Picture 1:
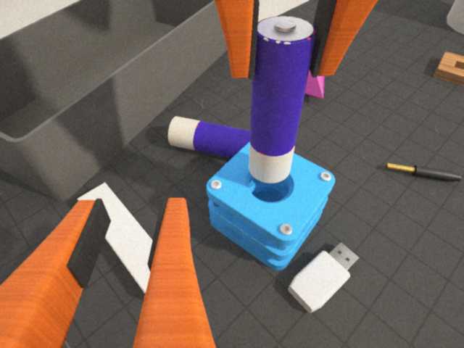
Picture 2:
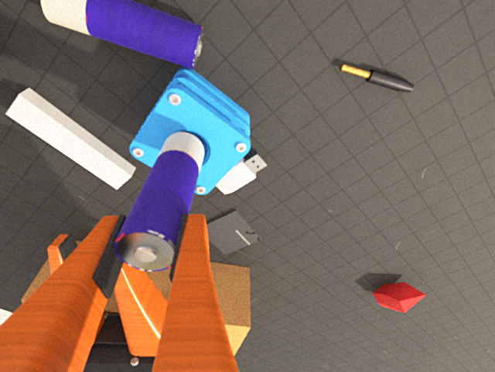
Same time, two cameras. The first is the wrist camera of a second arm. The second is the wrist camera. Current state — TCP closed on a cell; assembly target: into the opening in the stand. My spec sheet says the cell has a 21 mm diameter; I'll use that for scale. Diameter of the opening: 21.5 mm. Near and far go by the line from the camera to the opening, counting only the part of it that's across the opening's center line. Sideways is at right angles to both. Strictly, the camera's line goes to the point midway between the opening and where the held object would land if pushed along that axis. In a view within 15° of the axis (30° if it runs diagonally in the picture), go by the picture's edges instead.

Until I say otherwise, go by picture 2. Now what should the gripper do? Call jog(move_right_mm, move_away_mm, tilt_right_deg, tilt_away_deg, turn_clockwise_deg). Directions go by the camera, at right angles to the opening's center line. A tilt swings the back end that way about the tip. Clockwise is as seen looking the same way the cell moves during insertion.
jog(1.8, 3.9, 1, 2, 0)
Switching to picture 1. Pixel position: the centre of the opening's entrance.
[269, 182]
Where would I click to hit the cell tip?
[269, 167]
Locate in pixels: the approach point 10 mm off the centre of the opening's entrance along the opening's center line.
[271, 170]
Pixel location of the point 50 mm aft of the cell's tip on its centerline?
[279, 80]
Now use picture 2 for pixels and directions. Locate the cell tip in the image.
[184, 149]
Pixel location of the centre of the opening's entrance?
[187, 150]
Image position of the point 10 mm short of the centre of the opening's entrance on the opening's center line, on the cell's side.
[185, 160]
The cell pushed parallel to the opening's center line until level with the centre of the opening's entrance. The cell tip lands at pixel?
[186, 143]
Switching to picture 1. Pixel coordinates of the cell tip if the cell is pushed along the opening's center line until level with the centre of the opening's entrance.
[268, 176]
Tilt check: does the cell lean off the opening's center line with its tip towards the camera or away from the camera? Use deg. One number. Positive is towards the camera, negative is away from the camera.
2
